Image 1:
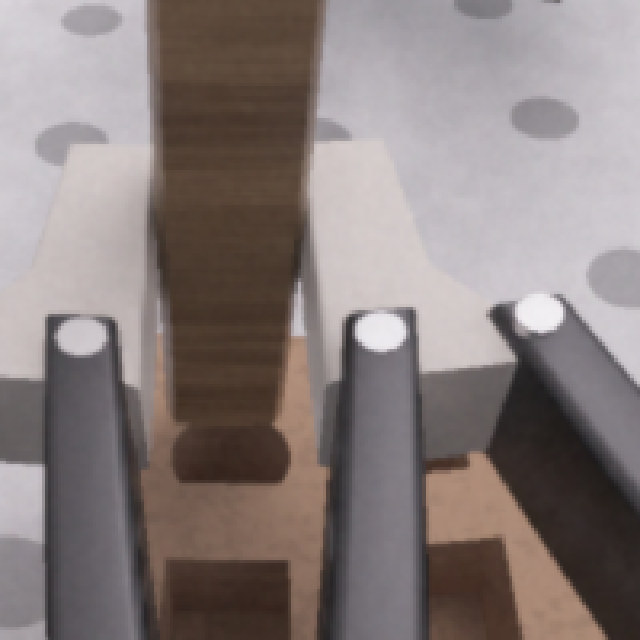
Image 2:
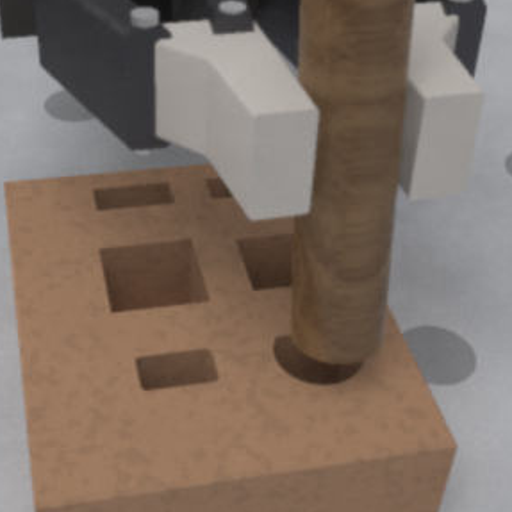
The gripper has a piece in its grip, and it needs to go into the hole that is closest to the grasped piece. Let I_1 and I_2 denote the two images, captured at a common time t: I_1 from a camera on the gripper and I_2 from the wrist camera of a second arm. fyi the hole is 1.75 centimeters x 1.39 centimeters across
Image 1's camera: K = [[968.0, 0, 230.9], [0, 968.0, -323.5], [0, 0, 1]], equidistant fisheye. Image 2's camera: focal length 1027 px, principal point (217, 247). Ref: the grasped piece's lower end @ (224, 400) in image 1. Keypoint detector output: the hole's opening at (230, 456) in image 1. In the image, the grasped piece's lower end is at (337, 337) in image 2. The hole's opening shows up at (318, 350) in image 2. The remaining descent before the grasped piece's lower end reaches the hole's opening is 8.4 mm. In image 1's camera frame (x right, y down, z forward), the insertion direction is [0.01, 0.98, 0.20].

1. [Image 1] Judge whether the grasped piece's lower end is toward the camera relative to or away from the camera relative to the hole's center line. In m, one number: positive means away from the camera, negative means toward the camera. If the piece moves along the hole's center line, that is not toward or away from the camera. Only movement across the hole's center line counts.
+0.0052
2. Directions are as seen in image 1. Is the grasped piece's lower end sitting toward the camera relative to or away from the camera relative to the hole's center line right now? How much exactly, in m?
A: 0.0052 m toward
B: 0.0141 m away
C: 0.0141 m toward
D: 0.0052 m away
D
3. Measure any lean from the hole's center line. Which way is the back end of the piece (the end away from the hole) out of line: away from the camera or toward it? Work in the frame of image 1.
Toward it
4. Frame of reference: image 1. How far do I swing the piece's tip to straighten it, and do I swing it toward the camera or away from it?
8°, toward the camera
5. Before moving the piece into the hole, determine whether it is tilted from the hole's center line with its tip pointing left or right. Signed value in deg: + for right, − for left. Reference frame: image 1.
-1
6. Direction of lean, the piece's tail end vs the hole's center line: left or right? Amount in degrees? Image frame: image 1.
Right, 1°
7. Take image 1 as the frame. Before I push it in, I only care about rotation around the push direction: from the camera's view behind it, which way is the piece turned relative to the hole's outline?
Counterclockwise
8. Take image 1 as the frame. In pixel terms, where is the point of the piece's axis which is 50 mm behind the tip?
(230, 195)
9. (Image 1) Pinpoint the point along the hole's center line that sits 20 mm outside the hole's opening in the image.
(229, 383)
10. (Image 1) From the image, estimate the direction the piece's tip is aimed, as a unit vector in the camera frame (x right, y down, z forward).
[-0.02, 0.94, 0.33]
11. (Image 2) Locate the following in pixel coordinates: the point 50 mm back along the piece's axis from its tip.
(352, 82)
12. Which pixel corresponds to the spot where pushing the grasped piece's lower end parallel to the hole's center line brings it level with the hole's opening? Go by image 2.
(331, 369)
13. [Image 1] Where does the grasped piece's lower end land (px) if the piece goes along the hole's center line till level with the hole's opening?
(224, 429)
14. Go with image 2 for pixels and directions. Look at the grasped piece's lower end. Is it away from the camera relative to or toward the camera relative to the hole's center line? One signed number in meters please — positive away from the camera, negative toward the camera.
-0.0044
